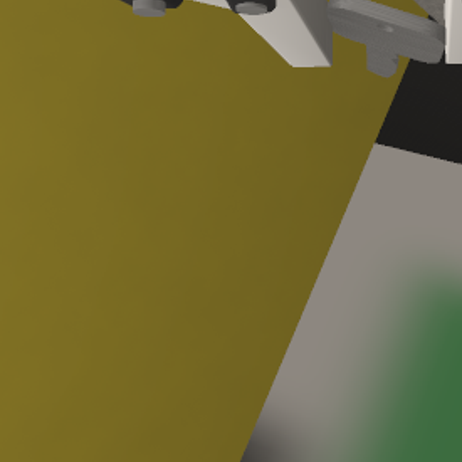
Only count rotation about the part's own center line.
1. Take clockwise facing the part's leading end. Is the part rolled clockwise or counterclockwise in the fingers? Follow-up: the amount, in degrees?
18° counterclockwise

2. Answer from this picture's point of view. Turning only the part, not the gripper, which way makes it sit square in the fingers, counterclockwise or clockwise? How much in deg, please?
18° counterclockwise

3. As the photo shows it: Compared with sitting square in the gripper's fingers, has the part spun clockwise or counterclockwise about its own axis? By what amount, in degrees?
18° clockwise

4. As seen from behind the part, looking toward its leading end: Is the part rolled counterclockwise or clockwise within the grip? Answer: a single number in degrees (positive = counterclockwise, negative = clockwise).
-18
